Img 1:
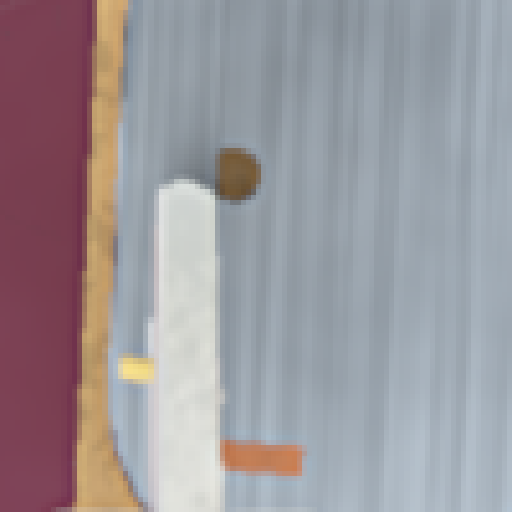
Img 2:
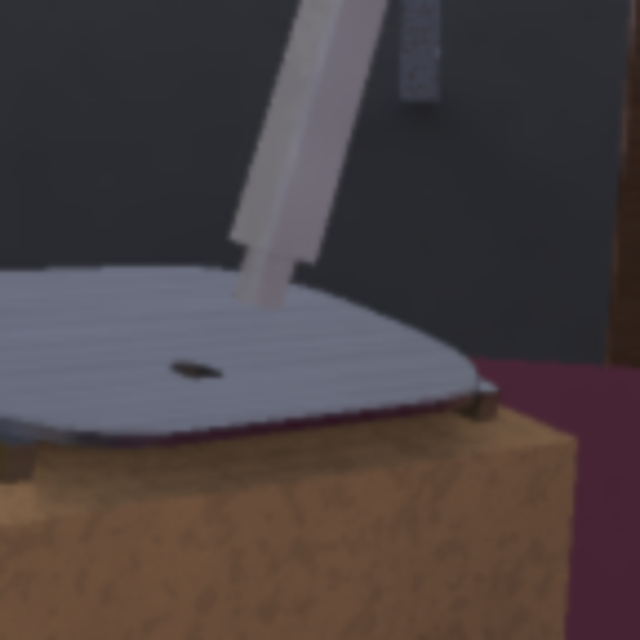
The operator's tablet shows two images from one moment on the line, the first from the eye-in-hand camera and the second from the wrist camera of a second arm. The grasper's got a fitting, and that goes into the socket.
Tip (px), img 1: [183, 203]
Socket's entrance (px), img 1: [234, 175]
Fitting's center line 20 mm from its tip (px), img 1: [184, 305]
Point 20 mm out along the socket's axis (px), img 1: [228, 223]
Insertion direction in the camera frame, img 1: [0.09, -0.06, 0.99]
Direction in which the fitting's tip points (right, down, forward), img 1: [0.04, -0.25, 0.97]
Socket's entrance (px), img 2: [197, 371]
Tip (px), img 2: [257, 305]
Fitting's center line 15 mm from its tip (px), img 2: [305, 137]
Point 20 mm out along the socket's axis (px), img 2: [240, 151]
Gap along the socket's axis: 7.4 mm
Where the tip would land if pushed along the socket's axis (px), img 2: [241, 386]
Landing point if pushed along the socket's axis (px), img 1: [187, 186]

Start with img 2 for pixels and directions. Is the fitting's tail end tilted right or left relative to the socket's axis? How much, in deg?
Right, 5.0 degrees

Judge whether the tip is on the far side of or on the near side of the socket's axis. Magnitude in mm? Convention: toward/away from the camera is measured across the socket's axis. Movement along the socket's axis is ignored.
Near side, 1.9 mm

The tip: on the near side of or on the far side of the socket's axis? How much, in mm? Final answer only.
Near side, 1.9 mm

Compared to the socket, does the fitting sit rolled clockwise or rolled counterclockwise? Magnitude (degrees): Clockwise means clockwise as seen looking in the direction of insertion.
Clockwise, 1.9 degrees

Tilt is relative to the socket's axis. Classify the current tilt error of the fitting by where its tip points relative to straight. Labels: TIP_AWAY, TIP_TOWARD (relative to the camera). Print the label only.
TIP_TOWARD

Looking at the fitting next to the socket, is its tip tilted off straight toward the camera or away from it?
Its tip is tilted off toward the camera.

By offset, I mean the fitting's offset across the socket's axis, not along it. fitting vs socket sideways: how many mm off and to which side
4.0 mm, right

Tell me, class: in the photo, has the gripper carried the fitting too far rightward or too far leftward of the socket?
It has carried it too far rightward.

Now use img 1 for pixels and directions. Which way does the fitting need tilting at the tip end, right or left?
Right

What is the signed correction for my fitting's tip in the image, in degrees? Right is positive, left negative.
2.8°

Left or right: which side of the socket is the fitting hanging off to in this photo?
left

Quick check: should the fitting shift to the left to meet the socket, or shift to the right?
It should shift to the right.
